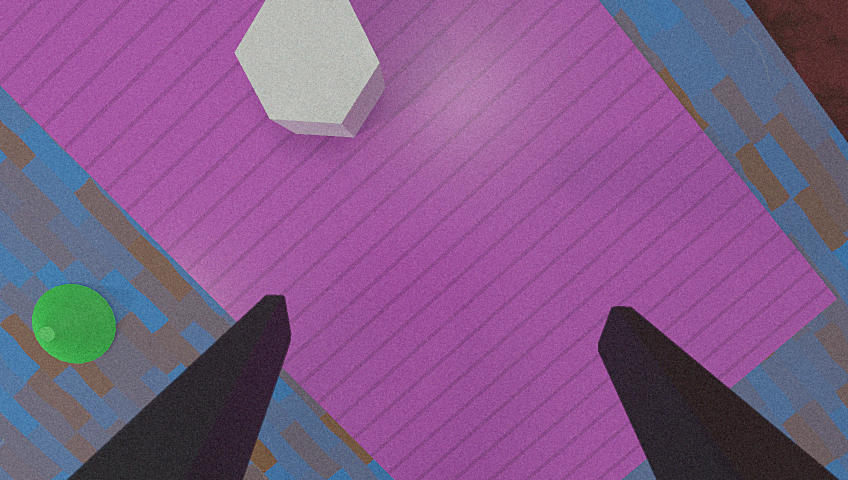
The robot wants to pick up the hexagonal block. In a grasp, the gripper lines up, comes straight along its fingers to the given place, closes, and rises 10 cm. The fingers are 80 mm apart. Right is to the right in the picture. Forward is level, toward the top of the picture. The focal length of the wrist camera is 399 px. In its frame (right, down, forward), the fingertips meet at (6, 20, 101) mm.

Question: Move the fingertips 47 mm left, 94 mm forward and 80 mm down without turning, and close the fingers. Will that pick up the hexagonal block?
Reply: Yes.
